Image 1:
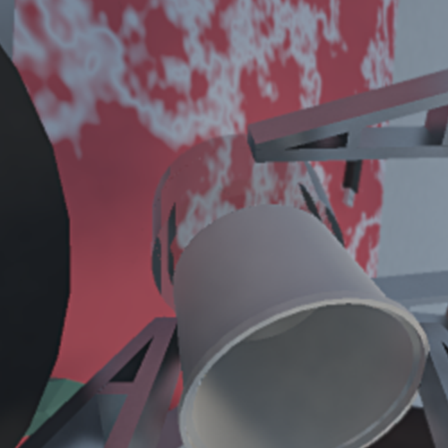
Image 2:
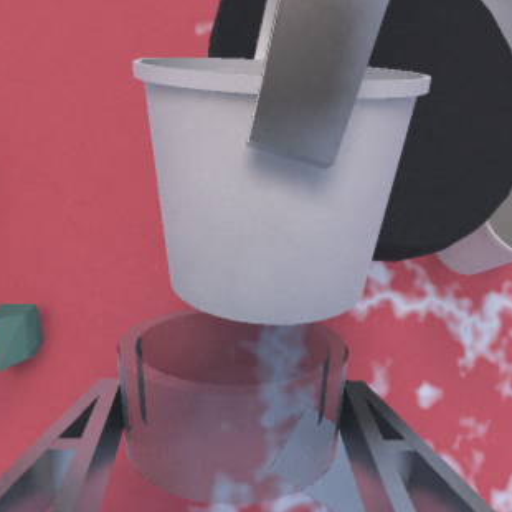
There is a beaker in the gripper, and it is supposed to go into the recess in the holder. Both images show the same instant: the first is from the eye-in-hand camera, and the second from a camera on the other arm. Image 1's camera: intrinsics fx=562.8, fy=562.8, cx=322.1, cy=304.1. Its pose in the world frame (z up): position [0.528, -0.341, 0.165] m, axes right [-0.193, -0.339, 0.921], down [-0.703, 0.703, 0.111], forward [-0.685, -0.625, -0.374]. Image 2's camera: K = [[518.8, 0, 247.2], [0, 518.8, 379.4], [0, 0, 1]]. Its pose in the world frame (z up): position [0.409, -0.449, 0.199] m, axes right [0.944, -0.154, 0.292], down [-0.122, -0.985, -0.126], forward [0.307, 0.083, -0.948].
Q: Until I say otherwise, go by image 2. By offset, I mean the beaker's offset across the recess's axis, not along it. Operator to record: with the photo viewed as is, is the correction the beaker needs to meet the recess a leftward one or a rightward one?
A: Leftward
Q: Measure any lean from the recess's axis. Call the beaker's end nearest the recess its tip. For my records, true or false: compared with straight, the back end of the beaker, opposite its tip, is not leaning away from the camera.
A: True
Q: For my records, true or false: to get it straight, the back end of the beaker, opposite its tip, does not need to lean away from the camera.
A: False
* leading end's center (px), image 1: (259, 278)
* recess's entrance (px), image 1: (251, 265)
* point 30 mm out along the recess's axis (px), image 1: (268, 349)
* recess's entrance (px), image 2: (233, 342)
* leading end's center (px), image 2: (266, 280)
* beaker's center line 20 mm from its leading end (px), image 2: (273, 177)
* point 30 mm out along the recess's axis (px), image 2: (235, 194)
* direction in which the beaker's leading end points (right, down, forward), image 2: [-0.04, 0.83, 0.56]
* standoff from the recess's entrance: 13.7 mm
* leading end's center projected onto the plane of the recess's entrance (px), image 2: (263, 342)
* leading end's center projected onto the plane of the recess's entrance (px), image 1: (251, 244)
